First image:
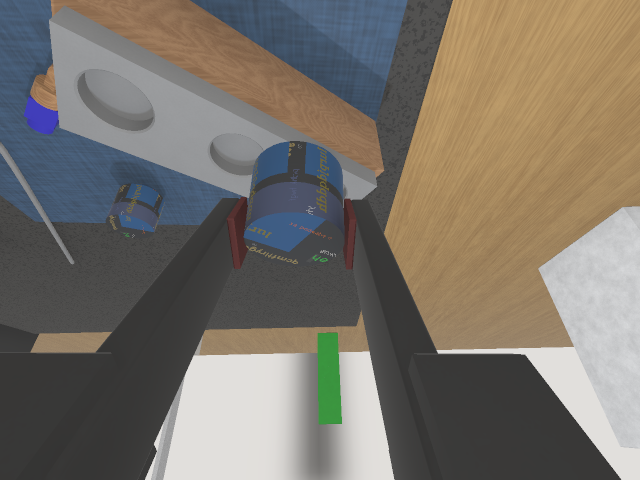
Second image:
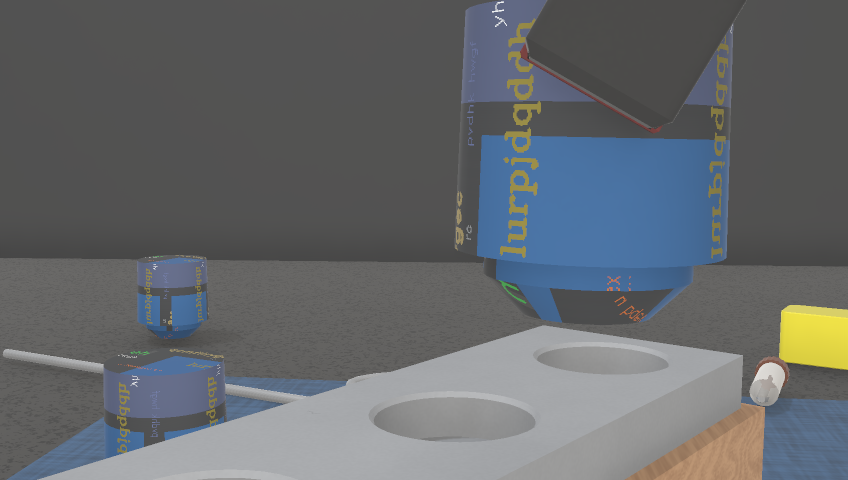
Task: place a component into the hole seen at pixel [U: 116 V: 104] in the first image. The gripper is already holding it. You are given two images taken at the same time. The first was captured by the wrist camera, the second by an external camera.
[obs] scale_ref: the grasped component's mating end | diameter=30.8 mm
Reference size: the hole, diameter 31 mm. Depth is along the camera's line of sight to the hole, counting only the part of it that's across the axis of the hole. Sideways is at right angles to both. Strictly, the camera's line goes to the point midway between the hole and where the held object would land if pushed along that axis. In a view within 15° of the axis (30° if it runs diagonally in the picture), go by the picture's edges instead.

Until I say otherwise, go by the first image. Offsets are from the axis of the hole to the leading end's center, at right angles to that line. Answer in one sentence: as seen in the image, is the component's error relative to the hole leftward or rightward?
Its error is rightward.
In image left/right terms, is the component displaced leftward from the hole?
No
